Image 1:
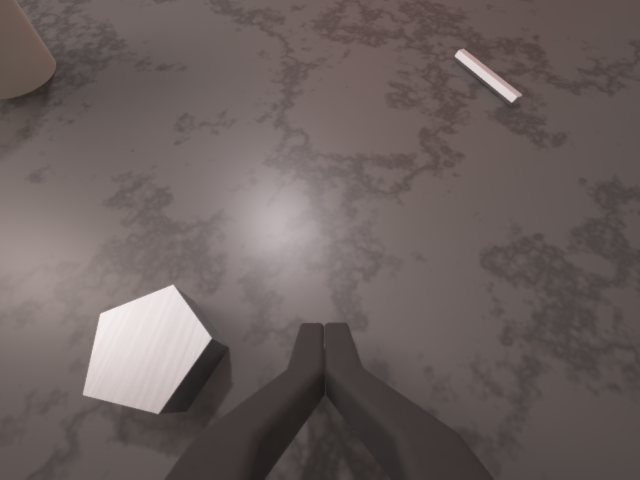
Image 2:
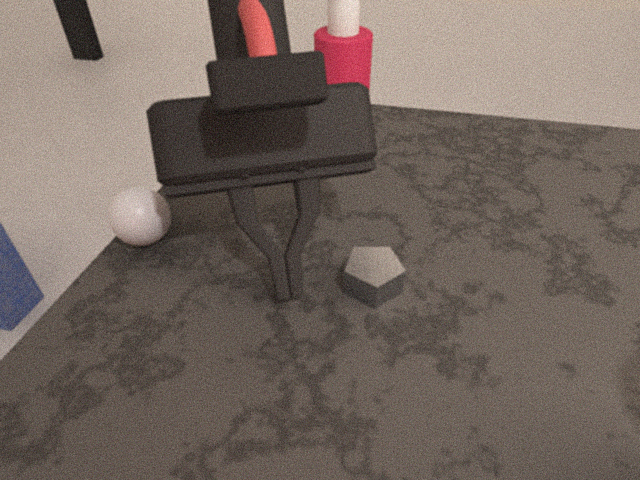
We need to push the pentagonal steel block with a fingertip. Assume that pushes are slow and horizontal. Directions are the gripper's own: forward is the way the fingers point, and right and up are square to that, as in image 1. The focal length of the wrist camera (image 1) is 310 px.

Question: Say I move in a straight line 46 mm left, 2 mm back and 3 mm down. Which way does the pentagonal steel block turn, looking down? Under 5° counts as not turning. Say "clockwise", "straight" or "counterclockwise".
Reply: straight

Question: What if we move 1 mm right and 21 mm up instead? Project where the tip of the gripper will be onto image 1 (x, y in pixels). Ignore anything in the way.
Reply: [325, 280]

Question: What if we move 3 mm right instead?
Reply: [331, 335]
